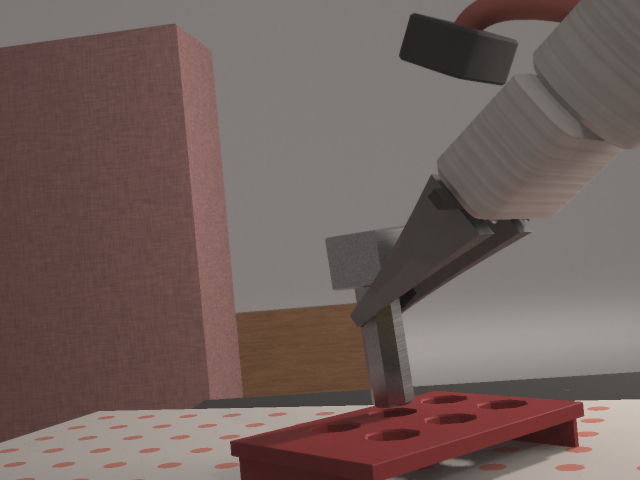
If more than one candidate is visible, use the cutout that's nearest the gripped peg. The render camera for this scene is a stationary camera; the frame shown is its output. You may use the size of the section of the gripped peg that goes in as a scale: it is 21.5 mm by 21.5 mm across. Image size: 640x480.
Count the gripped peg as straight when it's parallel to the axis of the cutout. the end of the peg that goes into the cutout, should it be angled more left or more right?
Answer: left
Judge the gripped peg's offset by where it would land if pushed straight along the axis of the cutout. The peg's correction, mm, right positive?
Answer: -1 mm
